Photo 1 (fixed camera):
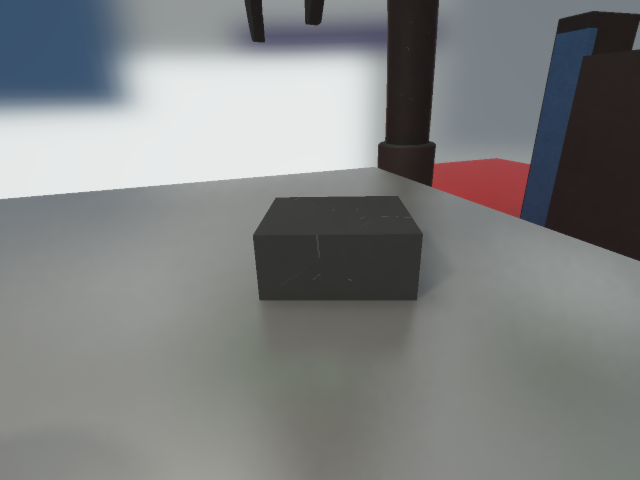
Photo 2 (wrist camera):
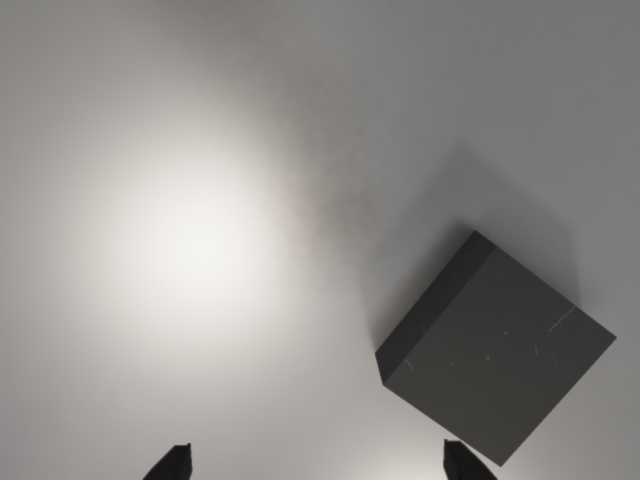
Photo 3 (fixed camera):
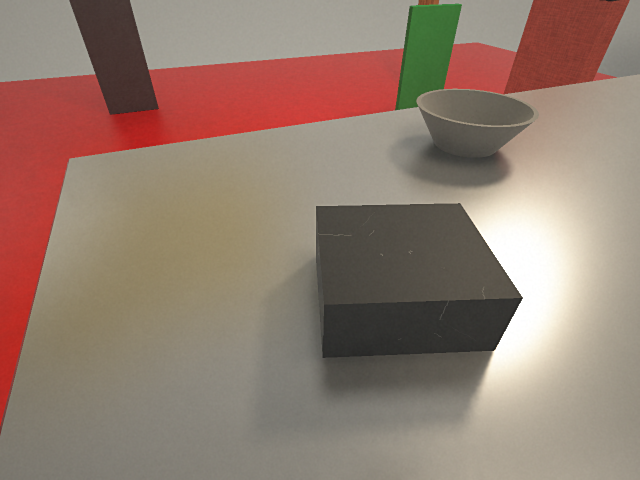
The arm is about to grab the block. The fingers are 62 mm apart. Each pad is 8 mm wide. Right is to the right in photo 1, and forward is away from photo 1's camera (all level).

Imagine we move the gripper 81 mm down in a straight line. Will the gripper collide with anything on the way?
No.
